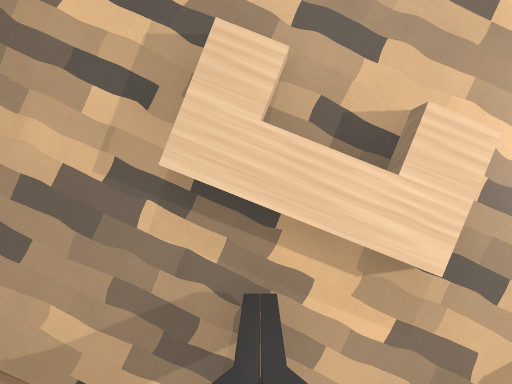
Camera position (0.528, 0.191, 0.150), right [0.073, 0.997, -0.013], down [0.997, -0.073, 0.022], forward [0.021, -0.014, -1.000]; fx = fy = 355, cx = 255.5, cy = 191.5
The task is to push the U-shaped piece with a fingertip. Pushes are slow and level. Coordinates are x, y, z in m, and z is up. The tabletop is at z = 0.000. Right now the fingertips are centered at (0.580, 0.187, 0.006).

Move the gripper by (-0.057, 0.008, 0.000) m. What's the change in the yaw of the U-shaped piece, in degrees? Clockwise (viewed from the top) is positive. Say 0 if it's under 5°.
19

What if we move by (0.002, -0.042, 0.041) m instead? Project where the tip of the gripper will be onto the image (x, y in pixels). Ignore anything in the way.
(119, 375)

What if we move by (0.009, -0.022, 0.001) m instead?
(208, 338)

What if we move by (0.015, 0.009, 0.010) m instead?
(287, 359)

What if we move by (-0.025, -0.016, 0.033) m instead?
(203, 272)
